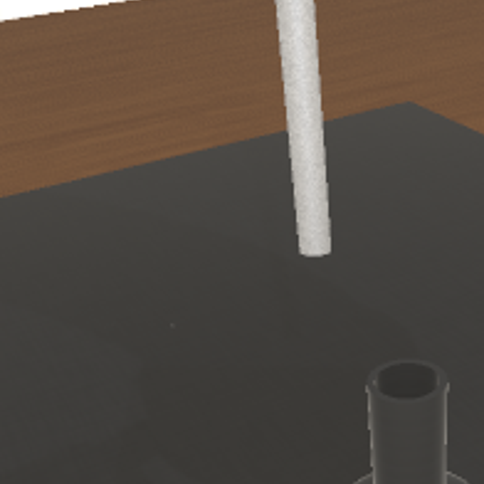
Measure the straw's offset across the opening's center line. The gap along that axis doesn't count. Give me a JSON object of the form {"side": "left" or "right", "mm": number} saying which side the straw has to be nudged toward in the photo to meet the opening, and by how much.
{"side": "right", "mm": 16.4}
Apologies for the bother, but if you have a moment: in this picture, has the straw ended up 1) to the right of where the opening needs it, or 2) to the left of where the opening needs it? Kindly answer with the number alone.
2
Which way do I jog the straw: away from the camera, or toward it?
toward
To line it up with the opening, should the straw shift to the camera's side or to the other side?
the camera's side
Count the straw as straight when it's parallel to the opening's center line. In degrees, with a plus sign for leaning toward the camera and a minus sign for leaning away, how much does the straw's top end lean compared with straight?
-4°
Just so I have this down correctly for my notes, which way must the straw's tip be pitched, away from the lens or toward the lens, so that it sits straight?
Away
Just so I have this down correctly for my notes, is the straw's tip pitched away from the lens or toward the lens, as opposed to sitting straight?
Toward
